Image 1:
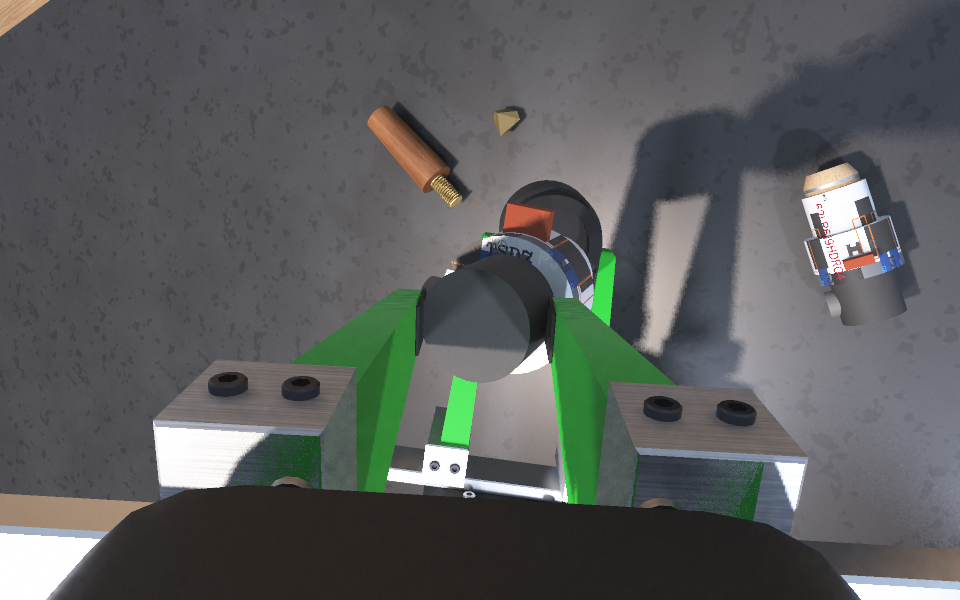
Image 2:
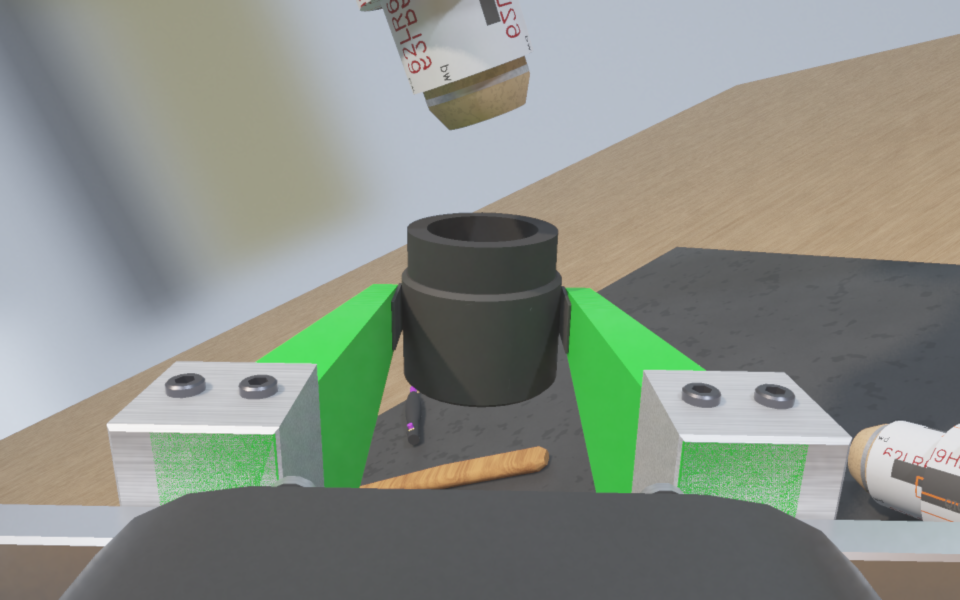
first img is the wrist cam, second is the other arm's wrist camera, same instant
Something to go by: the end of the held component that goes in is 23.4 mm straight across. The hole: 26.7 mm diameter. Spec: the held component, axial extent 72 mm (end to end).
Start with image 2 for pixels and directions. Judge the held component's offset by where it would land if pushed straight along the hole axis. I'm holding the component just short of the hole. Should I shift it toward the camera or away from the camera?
I should shift it away from the camera.

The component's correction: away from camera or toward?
Away from the camera.

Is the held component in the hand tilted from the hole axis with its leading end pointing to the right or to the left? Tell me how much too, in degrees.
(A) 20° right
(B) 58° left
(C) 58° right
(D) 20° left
A

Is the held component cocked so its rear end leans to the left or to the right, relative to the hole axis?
Left
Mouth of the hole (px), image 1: (552, 244)
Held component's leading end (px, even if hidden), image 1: (557, 271)
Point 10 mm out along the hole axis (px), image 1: (554, 250)
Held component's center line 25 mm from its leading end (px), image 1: (534, 286)
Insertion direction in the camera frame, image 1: [0.04, -0.27, 0.96]
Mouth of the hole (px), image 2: (482, 228)
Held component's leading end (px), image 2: (487, 116)
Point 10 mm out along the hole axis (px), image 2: (483, 186)
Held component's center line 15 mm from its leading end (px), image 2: (464, 48)
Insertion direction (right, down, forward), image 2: [-0.02, 0.94, 0.33]
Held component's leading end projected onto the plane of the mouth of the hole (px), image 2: (484, 231)
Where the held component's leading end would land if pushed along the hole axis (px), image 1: (552, 254)
